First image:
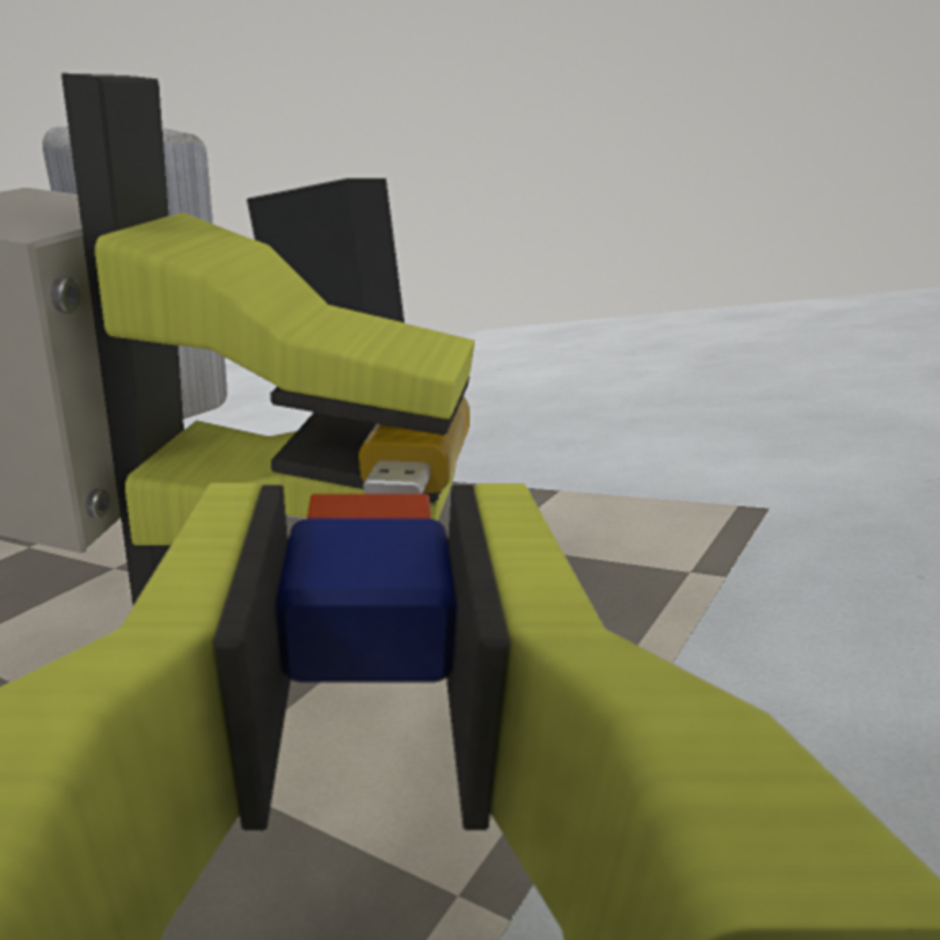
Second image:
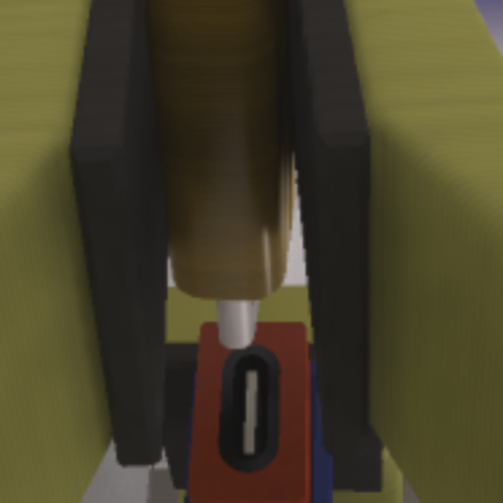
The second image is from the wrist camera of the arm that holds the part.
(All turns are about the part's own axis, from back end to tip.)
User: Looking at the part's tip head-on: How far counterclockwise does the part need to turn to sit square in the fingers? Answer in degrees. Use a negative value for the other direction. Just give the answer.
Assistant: -9

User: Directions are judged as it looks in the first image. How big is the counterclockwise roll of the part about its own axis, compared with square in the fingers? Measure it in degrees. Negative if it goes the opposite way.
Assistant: 9

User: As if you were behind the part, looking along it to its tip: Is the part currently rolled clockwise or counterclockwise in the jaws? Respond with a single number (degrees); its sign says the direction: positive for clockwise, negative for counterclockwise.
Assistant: 9

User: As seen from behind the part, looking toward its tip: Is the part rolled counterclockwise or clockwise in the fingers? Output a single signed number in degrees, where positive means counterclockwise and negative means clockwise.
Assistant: -9

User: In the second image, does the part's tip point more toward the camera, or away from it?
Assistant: Away
